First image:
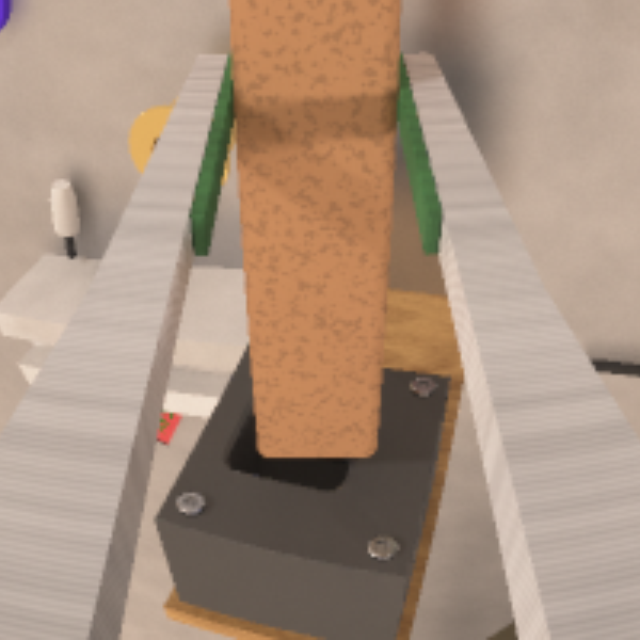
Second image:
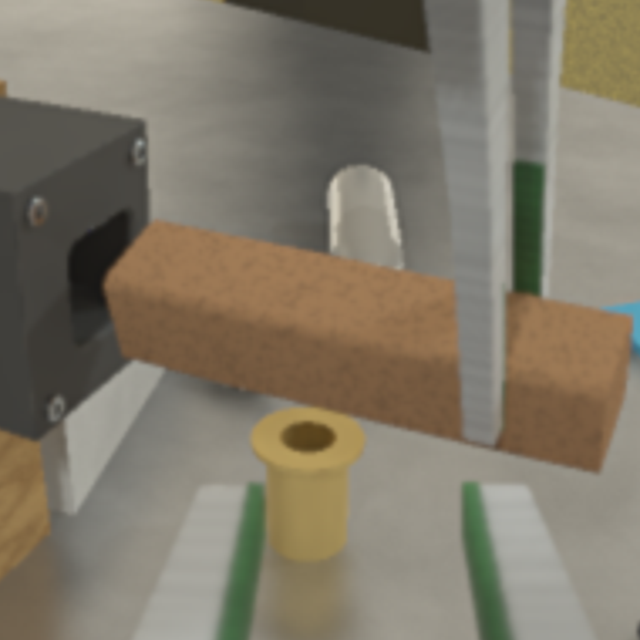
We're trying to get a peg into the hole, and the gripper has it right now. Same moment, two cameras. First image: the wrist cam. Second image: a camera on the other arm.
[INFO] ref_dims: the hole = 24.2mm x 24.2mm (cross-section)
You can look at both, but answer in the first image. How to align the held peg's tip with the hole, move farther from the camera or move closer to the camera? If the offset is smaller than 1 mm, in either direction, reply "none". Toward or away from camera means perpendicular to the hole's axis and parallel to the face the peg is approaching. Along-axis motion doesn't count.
farther
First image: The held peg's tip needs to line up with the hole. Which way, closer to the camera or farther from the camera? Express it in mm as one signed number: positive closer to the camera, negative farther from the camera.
-4
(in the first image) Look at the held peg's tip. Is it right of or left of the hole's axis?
right
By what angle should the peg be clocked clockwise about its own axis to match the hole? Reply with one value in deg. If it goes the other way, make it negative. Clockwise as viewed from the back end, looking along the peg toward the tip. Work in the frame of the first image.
16
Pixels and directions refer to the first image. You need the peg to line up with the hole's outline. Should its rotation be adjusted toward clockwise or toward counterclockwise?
It should be adjusted toward clockwise.
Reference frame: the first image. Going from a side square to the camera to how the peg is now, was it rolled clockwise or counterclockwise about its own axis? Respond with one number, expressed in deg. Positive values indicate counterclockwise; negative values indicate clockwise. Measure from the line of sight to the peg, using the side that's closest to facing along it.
0
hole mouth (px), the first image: (297, 435)
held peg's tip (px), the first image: (317, 415)
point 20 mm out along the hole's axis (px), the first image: (295, 376)
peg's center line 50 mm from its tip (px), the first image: (316, 222)
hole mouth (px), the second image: (105, 279)
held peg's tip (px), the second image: (141, 288)
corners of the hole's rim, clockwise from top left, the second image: (68, 248), (132, 206), (137, 306), (77, 354)
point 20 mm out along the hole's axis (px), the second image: (186, 298)
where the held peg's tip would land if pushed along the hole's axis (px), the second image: (91, 276)
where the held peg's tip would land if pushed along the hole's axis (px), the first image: (317, 449)
